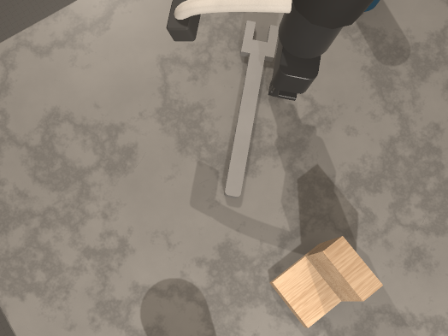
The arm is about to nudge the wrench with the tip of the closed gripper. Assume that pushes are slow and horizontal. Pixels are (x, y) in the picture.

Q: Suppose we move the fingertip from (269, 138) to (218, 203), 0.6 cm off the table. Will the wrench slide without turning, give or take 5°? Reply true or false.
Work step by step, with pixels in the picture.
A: In the picture, it goes mostly down.
The center of mass is at (248, 100).
The push's line passes right of the center of mass.
Pushing down, right of the center of mass, turns it clockwise.
Answer: false
